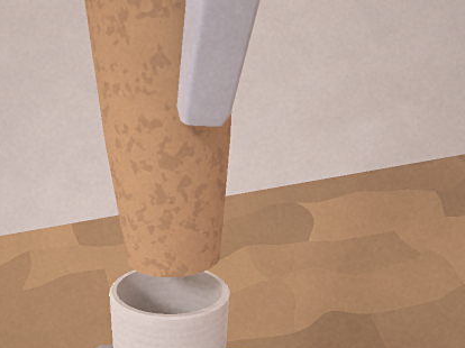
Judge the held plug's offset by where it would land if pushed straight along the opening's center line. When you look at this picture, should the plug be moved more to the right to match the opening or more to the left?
left
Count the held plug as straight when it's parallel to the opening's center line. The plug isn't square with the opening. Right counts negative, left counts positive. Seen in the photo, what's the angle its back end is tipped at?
3°
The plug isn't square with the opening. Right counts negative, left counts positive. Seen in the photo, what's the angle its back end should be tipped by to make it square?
-3°
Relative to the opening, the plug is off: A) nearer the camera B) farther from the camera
A
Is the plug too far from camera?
No
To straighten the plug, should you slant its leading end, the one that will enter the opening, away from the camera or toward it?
toward
